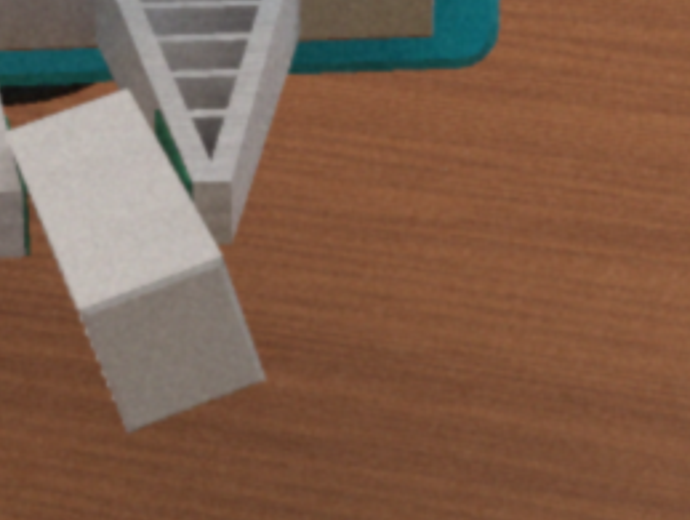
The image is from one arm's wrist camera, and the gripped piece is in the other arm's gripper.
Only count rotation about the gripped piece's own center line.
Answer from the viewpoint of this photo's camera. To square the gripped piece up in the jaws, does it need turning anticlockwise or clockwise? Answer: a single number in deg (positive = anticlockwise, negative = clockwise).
-18
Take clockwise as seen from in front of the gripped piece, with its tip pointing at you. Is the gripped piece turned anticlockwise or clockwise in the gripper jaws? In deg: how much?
Anticlockwise, 18 deg
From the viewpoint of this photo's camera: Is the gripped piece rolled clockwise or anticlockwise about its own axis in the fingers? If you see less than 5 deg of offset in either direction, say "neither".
Anticlockwise
